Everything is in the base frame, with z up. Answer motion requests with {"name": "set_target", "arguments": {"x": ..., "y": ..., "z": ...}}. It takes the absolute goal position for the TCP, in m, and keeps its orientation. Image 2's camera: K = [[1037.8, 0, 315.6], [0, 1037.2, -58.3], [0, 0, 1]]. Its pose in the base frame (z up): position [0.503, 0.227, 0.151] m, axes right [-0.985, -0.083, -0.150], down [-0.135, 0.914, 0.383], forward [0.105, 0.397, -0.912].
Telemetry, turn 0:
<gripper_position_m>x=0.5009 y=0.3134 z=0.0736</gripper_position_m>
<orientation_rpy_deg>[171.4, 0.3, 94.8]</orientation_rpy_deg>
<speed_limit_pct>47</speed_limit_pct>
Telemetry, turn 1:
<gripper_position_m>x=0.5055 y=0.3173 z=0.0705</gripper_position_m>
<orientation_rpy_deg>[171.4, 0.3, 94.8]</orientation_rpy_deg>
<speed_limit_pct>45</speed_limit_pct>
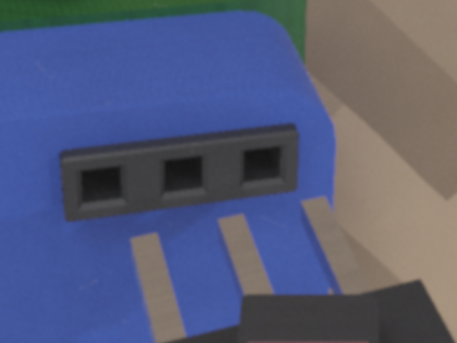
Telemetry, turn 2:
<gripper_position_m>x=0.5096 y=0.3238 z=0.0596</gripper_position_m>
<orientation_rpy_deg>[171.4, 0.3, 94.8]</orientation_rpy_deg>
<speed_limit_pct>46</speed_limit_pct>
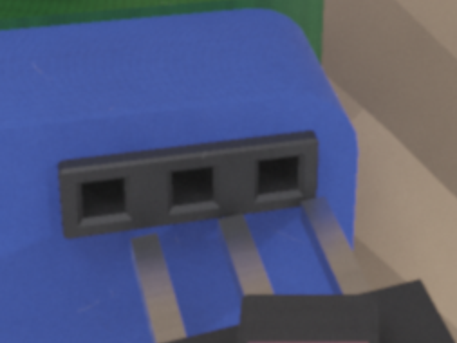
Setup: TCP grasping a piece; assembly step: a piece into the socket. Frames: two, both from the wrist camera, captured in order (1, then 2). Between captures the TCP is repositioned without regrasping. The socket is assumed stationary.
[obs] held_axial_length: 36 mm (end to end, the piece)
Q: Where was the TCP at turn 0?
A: x=0.5009 y=0.3134 z=0.0736
